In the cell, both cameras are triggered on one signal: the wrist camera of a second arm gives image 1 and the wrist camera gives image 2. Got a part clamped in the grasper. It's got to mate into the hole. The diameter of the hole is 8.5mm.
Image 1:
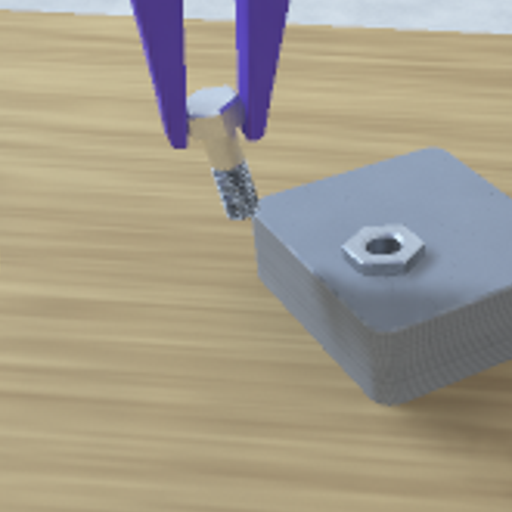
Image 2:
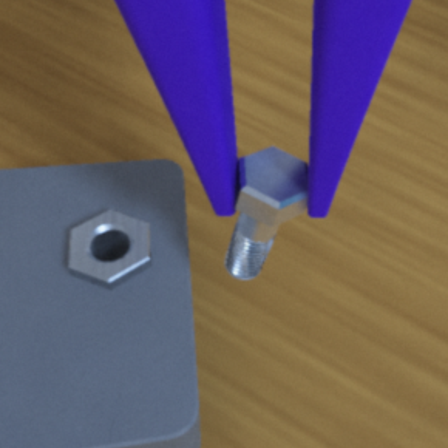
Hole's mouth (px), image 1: [383, 243]
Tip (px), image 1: [243, 211]
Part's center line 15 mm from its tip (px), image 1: [226, 156]
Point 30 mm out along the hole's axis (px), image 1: [377, 129]
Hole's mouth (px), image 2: [109, 243]
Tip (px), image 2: [243, 263]
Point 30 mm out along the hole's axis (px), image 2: [91, 152]
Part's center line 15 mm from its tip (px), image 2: [258, 221]
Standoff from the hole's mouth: 10.1 mm
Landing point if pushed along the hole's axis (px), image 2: [241, 289]
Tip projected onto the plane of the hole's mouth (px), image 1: [248, 249]

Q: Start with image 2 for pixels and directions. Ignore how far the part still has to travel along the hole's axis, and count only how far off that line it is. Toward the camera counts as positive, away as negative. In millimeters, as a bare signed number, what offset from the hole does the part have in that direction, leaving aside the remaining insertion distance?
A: 16.0

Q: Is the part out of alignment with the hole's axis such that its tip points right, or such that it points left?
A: Left

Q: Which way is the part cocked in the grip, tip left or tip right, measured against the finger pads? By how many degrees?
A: 14 deg left

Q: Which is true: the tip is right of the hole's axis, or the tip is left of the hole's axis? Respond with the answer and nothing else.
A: Right
